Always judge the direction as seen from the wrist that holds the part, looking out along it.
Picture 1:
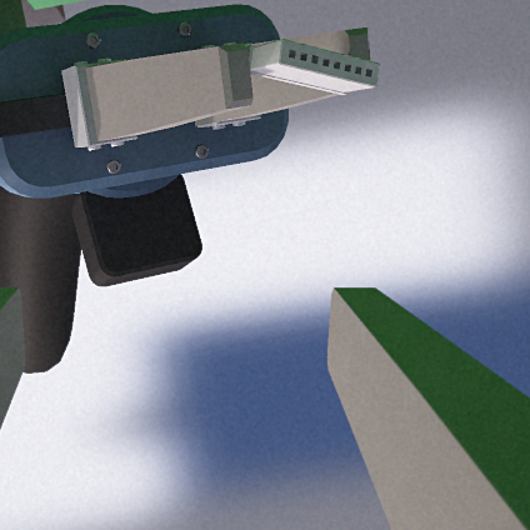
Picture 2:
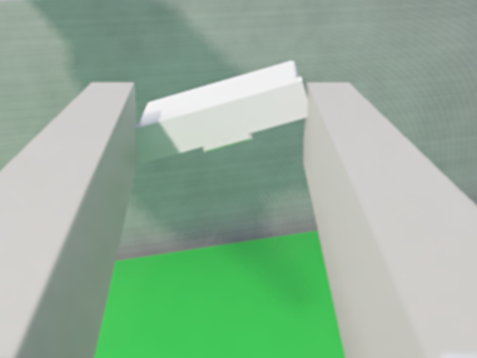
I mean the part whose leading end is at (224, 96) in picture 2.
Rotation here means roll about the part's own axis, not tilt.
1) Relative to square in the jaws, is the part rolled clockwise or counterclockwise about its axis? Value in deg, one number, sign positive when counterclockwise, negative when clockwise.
18
